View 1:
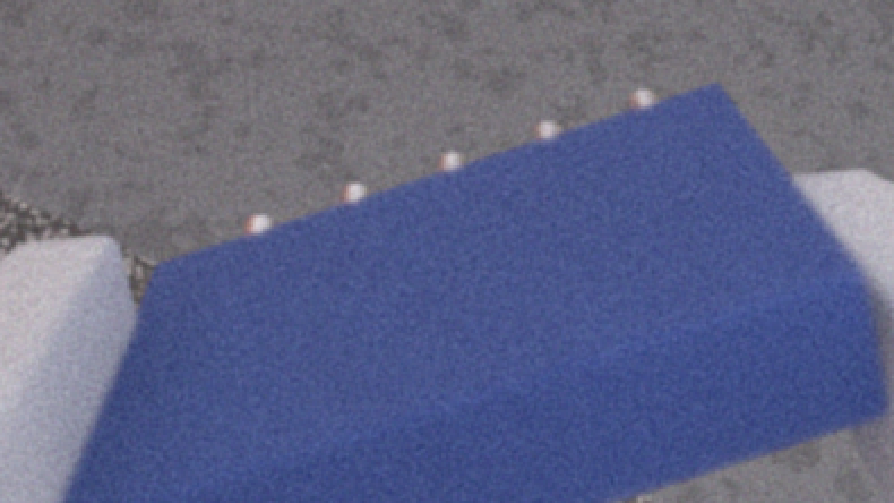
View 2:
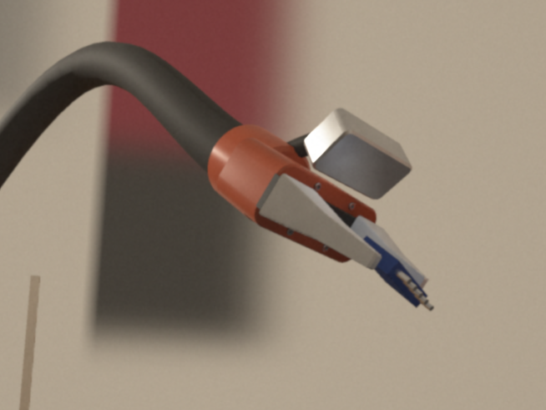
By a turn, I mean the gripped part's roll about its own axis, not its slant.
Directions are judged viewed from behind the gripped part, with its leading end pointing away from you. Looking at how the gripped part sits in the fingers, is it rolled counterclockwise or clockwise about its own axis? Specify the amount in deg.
counterclockwise, 14°

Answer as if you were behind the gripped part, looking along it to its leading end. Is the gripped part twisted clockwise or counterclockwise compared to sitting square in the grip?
counterclockwise
